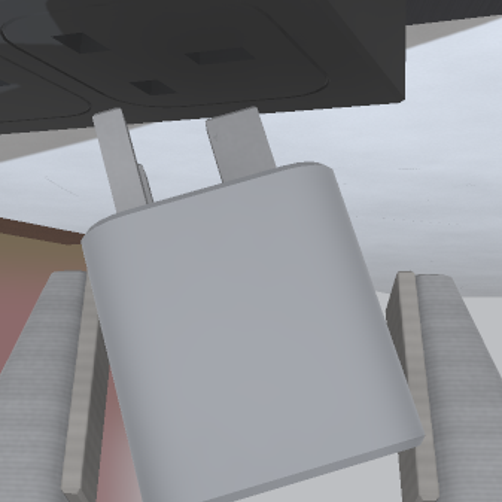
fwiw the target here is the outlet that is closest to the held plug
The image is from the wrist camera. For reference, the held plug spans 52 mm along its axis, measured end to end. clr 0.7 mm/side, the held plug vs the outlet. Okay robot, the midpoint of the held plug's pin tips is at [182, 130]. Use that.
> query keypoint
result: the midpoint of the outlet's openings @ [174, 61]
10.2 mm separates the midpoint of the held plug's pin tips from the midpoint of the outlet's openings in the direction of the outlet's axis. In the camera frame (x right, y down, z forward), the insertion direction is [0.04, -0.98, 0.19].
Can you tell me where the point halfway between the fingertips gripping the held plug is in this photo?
[249, 288]
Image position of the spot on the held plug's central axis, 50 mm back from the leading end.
[280, 466]
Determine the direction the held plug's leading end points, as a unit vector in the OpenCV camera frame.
[-0.27, -0.91, 0.33]
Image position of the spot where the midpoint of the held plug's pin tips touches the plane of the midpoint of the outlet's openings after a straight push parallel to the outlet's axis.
[186, 65]
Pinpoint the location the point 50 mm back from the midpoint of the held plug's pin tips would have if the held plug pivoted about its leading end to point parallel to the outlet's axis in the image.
[164, 477]
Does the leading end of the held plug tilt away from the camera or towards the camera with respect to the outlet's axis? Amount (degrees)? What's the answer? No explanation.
away, 9.8 degrees
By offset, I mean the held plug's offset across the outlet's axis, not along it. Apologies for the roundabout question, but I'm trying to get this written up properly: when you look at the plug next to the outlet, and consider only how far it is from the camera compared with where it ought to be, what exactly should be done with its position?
Move it closer to the camera
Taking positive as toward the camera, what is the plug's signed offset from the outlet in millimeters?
-2 mm
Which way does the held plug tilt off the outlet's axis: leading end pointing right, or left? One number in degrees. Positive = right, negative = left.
-17.6
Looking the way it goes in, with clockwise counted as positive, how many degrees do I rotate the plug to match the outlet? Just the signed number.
-22.3
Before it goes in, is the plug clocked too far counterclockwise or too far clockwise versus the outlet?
clockwise
